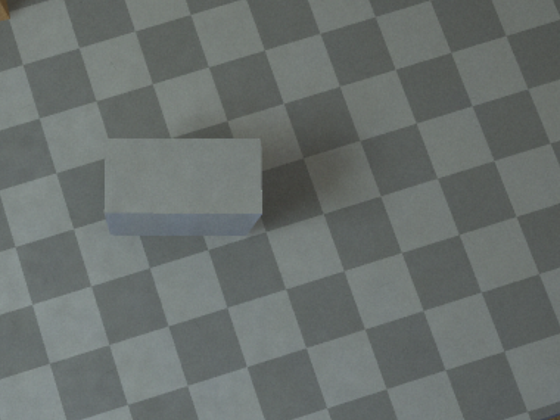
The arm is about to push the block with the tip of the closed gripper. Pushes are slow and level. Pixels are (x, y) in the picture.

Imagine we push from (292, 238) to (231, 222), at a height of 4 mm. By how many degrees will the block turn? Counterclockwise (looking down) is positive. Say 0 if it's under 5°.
0
